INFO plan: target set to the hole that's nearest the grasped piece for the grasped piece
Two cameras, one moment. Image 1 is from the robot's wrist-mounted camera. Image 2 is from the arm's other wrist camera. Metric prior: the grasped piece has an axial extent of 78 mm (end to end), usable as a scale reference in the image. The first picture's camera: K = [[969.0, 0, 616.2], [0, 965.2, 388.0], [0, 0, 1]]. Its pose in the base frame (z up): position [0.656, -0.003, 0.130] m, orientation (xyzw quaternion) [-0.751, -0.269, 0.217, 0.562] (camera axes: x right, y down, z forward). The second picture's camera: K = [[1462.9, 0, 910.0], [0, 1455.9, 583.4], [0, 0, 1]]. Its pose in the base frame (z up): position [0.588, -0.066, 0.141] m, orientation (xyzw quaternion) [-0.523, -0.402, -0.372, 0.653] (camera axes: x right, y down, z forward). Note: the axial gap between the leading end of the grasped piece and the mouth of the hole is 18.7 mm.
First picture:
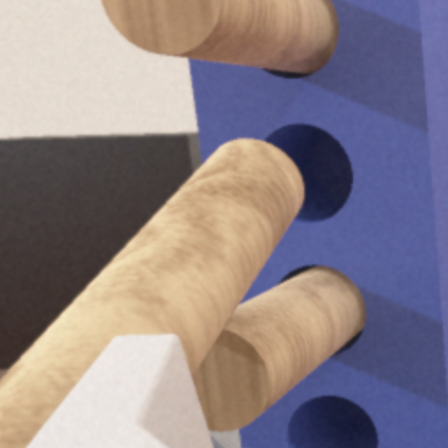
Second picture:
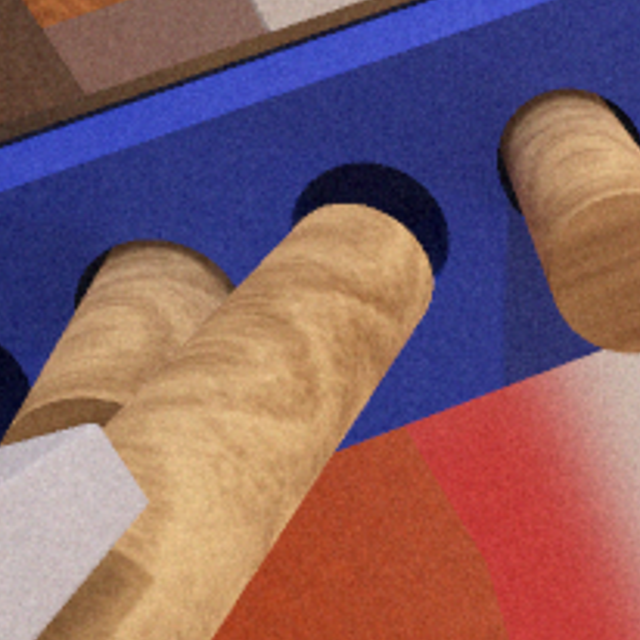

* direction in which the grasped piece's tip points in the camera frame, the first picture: [-0.01, -0.56, 0.83]
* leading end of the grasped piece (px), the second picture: (360,272)
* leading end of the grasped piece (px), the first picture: (255,184)
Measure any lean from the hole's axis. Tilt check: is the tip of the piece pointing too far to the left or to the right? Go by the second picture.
right
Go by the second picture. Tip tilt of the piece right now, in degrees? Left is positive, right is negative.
-17°
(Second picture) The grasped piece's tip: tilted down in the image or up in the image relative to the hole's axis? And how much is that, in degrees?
5° up
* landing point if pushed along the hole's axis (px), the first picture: (295,176)
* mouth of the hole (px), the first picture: (303,174)
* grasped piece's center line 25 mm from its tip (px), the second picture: (273,382)
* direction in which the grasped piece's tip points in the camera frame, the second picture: [-0.01, -0.56, 0.83]
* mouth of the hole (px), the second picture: (371,238)
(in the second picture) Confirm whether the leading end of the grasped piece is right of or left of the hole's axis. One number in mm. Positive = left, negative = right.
1
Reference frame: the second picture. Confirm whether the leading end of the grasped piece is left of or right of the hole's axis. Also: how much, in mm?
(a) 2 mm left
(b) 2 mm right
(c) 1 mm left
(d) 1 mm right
c
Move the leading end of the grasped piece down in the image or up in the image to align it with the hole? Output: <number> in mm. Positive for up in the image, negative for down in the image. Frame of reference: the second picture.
-1
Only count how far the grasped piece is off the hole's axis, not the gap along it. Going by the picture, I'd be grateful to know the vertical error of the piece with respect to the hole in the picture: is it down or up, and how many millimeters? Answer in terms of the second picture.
Up, 1 mm
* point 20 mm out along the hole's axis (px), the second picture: (371,288)
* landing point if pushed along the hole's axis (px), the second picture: (361,226)
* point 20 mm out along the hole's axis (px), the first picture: (262,182)
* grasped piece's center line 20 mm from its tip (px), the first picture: (211,241)
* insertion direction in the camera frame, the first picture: [0.00, -0.27, 0.96]
